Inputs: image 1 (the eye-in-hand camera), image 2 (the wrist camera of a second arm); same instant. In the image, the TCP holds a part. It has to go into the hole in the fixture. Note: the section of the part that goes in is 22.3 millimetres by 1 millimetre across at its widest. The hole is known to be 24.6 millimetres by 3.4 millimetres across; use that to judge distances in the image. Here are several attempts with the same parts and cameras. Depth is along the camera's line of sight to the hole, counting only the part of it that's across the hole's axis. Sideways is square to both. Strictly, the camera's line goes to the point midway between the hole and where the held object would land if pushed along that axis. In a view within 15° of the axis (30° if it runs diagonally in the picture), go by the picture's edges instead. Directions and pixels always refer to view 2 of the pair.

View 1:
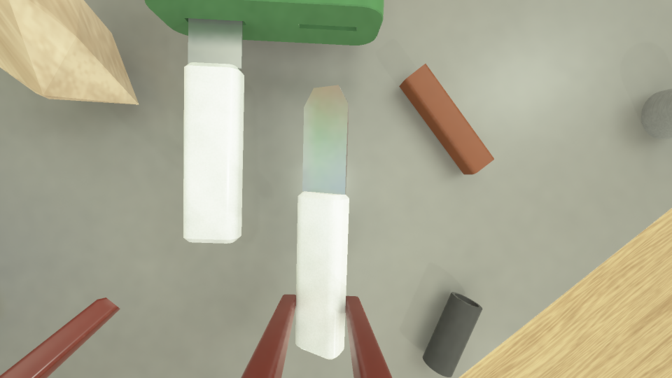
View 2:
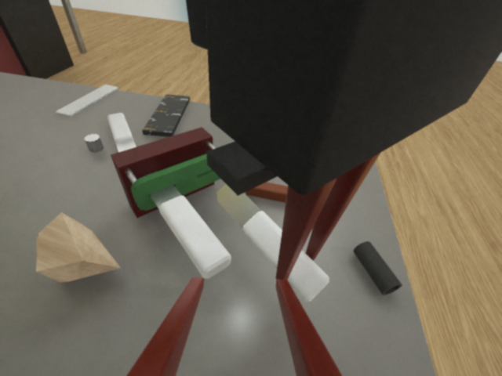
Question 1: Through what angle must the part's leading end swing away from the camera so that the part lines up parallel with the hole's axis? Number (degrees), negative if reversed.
2
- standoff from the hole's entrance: 23.9 mm

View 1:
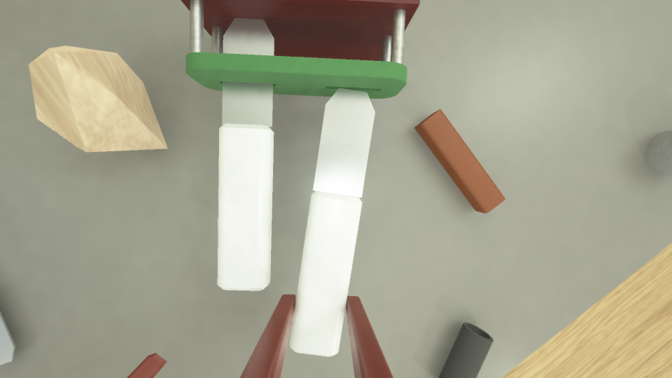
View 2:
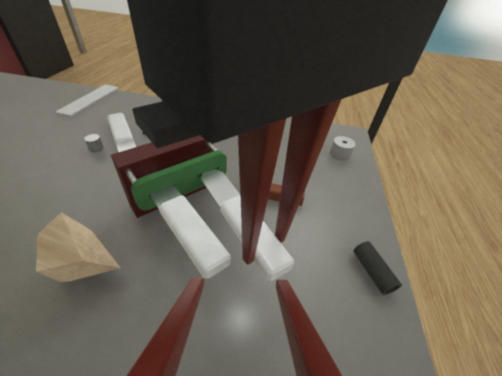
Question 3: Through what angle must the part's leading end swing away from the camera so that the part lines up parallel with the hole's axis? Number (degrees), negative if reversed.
-3
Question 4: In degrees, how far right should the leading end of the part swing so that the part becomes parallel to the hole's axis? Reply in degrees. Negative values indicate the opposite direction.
-6
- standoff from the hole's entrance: 1.4 mm

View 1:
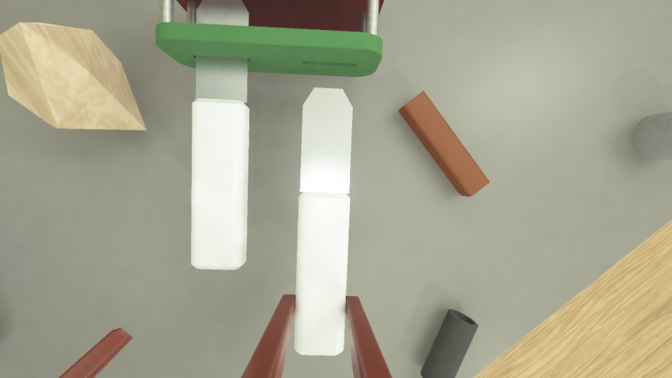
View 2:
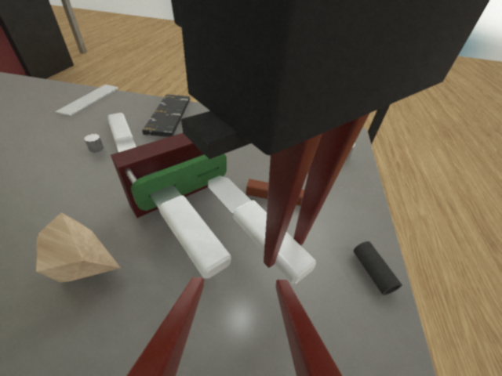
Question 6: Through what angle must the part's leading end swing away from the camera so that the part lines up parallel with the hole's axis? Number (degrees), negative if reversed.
0
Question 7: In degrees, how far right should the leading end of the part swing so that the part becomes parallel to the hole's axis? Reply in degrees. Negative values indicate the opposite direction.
0
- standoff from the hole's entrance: 10.6 mm

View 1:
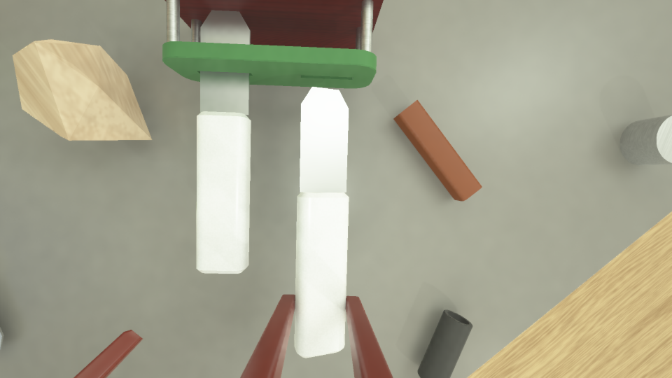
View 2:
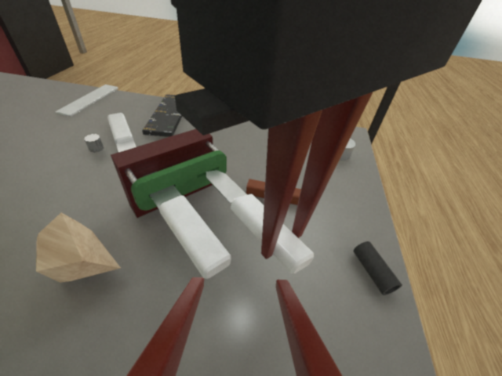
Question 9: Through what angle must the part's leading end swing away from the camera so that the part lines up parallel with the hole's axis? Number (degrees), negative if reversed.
0
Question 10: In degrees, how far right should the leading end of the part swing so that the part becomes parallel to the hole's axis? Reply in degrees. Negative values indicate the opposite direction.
0
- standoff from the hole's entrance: 6.9 mm
